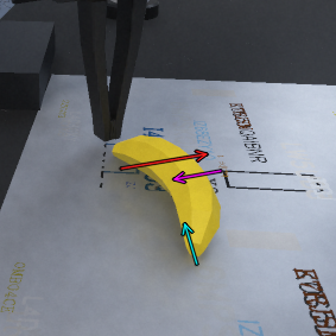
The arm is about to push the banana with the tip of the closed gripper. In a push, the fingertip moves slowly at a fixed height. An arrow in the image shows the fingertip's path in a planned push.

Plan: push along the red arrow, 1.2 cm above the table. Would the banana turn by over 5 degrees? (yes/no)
yes

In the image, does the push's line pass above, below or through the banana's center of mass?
Above it

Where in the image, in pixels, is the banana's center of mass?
(174, 179)

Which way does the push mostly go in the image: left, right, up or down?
right

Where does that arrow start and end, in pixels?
From (121, 168) to (206, 154)
